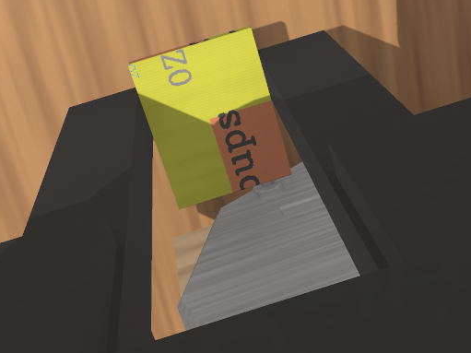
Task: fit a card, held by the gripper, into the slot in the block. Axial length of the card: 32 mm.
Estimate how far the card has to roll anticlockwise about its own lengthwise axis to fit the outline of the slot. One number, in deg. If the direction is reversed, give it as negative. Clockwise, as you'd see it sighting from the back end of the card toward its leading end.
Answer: 3

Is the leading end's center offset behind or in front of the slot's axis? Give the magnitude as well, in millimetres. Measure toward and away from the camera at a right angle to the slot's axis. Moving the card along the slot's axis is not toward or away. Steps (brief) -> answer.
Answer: Leading end at [235, 190], slot at [339, 191]
Gap along the axis ≈ 4.7 mm
Pushed straight in, it lands at [241, 209]
Its miss has a component of 9.7 px away from the viewer
Scale that way ≈ 2.46 px/mm
Offset = 9.7 / 2.46 = 3.9 mm
Answer: 3.9 mm behind

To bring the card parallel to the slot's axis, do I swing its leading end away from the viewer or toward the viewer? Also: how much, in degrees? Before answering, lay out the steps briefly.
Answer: If it were straight, the card would be seen about 62° from end-on
It's seen about 62° from end-on
Its back end leans 62 - 62 = 0°
Answer: 0 degrees

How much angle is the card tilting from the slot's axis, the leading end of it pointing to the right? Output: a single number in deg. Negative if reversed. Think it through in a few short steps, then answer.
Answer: Leading end at [235, 190]
30 mm back along its center line: [192, 54]
If it were straight, that would be at [192, 54]
The difference has a component of 0.0 px to the right
At about 5.29 px/mm, that's 0.0 / 5.29 = 0.0 mm
Its back end leans asin(0.0 / 30) = 0° that way
Answer: 0

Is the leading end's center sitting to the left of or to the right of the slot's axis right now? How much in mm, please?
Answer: 20.2 mm left

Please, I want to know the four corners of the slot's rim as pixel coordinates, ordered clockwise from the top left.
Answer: [281, 208], [393, 170], [398, 175], [283, 213]

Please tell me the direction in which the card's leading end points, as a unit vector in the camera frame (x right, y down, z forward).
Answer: [0.26, 0.90, 0.35]

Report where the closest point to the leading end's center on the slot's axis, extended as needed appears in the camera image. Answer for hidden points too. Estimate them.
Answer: [334, 171]
